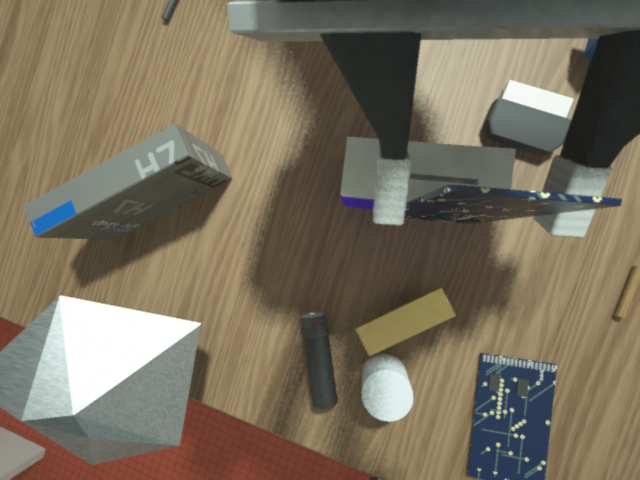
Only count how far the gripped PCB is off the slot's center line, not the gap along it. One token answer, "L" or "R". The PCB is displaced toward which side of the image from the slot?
L
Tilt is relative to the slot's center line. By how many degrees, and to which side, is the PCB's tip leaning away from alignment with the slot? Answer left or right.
9.4 degrees, left
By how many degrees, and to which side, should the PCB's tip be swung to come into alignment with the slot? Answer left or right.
9.4 degrees, right
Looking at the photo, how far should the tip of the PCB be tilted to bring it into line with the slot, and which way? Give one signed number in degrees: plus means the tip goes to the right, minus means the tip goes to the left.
9.4°
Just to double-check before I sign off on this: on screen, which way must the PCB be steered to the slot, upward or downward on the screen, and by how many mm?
Upward, 17.7 mm
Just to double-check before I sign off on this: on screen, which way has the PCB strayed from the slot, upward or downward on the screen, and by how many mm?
Downward, 17.7 mm
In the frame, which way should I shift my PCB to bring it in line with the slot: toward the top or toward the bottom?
top
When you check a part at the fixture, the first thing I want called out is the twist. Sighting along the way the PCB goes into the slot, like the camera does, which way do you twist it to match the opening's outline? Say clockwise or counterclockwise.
clockwise
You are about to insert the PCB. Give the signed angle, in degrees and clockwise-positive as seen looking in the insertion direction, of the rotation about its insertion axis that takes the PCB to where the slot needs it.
+2.4°
